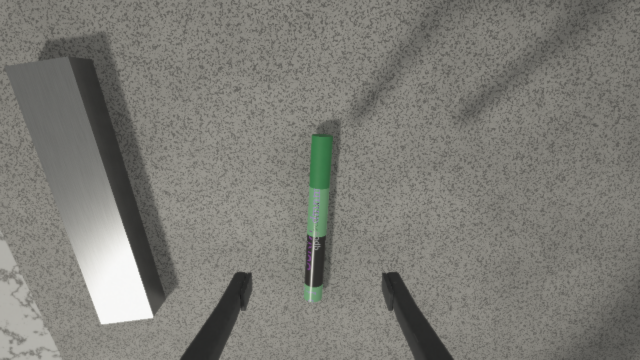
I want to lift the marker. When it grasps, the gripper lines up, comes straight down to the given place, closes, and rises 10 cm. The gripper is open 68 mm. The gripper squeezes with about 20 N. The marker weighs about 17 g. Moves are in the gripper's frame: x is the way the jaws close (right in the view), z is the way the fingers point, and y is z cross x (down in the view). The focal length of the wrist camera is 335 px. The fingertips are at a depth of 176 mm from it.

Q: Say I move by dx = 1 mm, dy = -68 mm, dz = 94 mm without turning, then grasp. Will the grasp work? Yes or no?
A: No

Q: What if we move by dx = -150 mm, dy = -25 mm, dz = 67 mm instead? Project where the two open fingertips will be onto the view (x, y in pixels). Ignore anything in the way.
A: [52, 195] and [150, 195]

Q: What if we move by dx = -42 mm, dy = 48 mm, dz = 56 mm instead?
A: [211, 295] and [305, 294]

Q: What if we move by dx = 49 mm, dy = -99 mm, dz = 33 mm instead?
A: [344, 85] and [469, 85]

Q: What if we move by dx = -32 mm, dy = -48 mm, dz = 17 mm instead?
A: [194, 184] and [321, 184]
